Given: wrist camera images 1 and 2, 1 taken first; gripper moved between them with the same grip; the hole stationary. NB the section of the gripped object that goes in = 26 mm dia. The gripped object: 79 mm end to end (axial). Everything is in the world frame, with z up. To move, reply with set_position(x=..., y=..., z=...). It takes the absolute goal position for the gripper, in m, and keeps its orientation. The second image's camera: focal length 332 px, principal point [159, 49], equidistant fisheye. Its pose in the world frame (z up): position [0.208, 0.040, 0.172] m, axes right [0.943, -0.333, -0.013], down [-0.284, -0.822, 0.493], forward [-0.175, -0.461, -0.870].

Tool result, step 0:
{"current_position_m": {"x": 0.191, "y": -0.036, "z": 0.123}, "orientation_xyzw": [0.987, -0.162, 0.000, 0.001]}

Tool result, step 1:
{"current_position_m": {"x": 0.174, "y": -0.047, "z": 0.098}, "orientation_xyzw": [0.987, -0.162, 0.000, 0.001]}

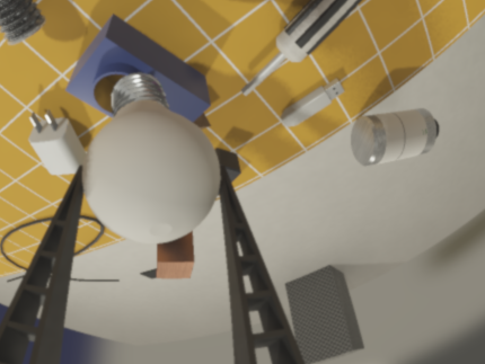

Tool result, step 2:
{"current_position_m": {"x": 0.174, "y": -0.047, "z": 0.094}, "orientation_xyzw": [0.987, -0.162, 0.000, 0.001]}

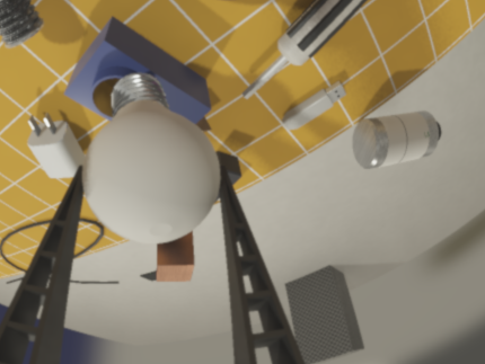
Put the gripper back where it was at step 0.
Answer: set_position(x=0.191, y=-0.036, z=0.123)
